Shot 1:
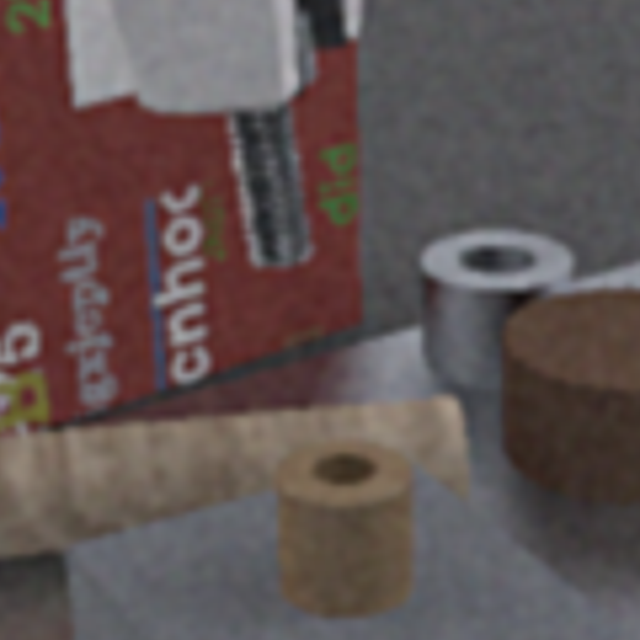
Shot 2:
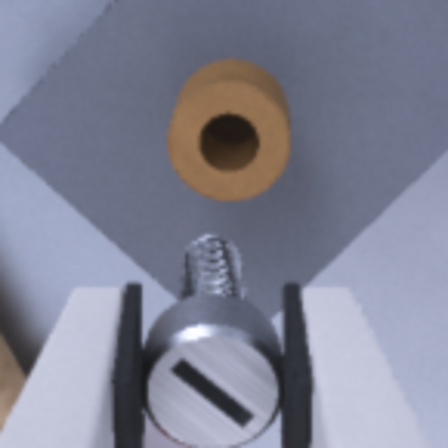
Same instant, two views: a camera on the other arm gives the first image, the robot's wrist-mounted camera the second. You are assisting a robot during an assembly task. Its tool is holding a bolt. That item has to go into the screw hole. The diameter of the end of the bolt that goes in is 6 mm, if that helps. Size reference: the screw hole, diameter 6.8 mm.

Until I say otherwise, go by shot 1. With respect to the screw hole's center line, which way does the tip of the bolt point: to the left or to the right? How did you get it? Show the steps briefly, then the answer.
Tip at (281, 256)
10 mm back along its center line: (266, 158)
If it were straight, that would be at (278, 157)
The difference has a component of 11.5 px to the left
At about 10.65 px/mm, that's 11.5 / 10.65 = 1.1 mm
Its back end leans asin(1.1 / 10) = 6° that way, so its tip points to the right
So: right
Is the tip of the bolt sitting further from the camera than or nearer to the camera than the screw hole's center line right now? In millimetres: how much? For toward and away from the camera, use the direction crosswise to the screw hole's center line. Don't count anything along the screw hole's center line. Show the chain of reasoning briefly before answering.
Shot 1: tip at (281, 256), screw hole at (344, 469)
Shot 2: tip at (212, 262), screw hole at (228, 142)
Let g be the gap along the axis, d the offset away from shot 1's camera, and s the offset to the right in shot 1
s ≈ -5.5 mm
In shot 1 it looks 20.6 mm out along the axis: 0.88 g + 0.47 d + 0.01 s = 20.6
In shot 2 it looks -0.3 mm across the axis (right is positive): -0.9 d - 0.43 s = -0.3
Solving: g = 21.9 mm, d = 3.0 mm
So: further, 3.0 mm
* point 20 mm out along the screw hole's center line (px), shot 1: (339, 283)
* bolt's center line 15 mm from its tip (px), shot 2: (212, 339)
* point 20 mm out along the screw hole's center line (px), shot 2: (223, 195)
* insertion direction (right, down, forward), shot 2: [0.04, -0.25, 0.97]
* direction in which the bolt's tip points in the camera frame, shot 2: [0.00, -0.35, 0.94]
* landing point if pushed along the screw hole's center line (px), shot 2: (220, 195)
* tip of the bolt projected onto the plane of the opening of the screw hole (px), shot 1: (289, 457)
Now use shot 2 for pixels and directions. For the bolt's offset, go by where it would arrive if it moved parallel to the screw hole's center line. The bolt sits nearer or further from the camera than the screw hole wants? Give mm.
Further, 6.2 mm.
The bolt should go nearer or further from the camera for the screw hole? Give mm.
Nearer, 6.2 mm.
